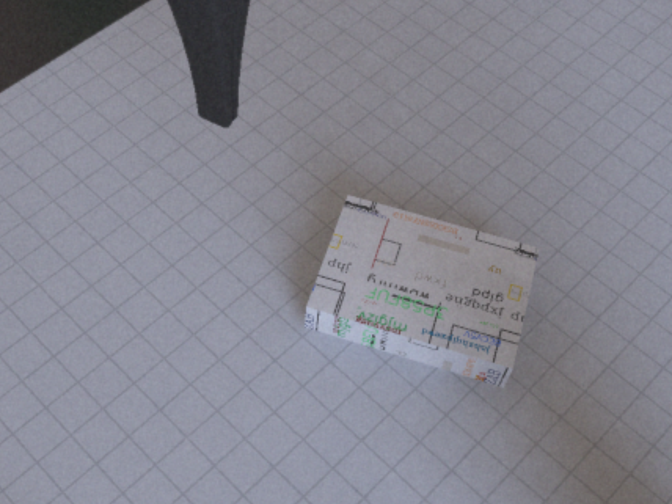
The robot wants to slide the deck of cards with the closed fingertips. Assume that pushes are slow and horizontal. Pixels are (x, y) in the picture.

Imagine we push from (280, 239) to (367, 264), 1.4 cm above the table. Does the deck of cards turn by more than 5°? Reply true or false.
false
